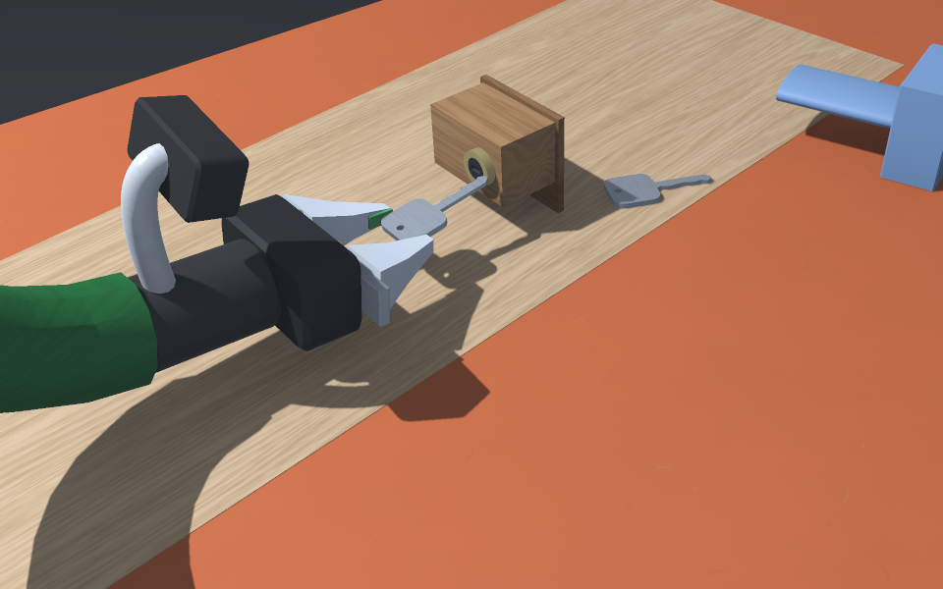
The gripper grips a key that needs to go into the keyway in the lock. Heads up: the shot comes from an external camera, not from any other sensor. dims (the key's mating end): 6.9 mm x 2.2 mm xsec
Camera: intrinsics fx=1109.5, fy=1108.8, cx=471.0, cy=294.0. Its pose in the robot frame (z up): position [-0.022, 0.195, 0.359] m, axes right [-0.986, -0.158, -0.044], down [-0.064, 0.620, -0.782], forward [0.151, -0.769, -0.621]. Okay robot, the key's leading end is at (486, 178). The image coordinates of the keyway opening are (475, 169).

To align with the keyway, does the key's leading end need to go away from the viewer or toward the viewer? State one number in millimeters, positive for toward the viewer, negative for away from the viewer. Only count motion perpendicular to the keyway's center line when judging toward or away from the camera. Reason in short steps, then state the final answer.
Tip at (486, 178), keyway at (475, 169)
Gap along the axis ≈ 1.3 mm
Pushed straight in, it lands at (488, 177)
Its miss has a component of 8.4 px toward the viewer
Scale that way ≈ 0.98 px/mm
Offset = 8.4 / 0.98 = 8.6 mm
Final answer: -8.6
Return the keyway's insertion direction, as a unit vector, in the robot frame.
[-0.68, -0.73, 0.00]
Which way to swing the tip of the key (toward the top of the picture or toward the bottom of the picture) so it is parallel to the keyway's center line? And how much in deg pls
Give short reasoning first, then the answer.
Tip at (486, 178)
50 mm back along its center line: (409, 225)
If it were straight, that would be at (407, 214)
The difference has a component of 10.1 px toward the bottom of the picture
At about 2.01 px/mm, that's 10.1 / 2.01 = 5.0 mm
Its tail end leans asin(5.0 / 50) = 6° that way, so its tip points toward the top of the picture
Final answer: down, 6 degrees
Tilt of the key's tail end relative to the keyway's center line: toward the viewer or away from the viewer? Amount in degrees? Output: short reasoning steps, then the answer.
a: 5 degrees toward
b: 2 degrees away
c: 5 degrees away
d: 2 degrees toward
Tip at (486, 178)
50 mm back along its center line: (409, 225)
If it were straight, that would be at (407, 214)
The difference has a component of 4.1 px away from the viewer
At about 0.89 px/mm, that's 4.1 / 0.89 = 4.6 mm
Its tail end leans asin(4.6 / 50) = 5° that way, so its tip points toward the viewer
Final answer: c
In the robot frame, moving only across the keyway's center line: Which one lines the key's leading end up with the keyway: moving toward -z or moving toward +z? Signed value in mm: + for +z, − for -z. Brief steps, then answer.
Move toward the bottom of the picture ≈ -6.6 mm, along [-0.46, 0.42, -0.78]
Move away from the viewer ≈ 8.6 mm, along [0.58, -0.53, -0.62]
z: -6.6 × -0.78 + 8.6 × -0.62 = -0.2 mm
Final answer: -0.2
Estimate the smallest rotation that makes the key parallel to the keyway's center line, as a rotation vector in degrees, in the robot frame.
[6, -5, 1]
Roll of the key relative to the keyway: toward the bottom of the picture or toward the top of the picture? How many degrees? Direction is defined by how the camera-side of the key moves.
Can't tell exactly from this view: probably between 7 degrees up and 28 degrees down. A closer look or another angle would help.
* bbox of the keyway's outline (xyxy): [470, 164, 480, 174]
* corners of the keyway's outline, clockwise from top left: (470, 164), (479, 169), (480, 174), (471, 168)
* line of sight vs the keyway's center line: 59 degrees
